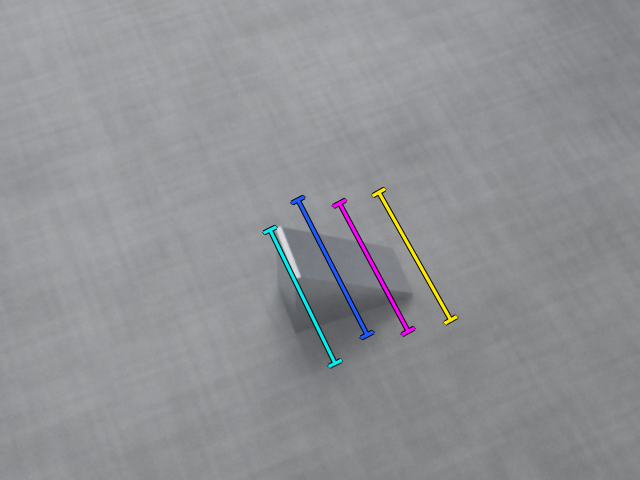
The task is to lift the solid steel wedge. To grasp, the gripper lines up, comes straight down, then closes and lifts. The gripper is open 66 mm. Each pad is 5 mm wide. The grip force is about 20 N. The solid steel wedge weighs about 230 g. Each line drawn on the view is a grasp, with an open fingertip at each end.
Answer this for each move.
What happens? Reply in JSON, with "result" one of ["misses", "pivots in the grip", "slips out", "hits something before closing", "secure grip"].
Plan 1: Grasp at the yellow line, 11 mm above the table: {"result": "misses"}
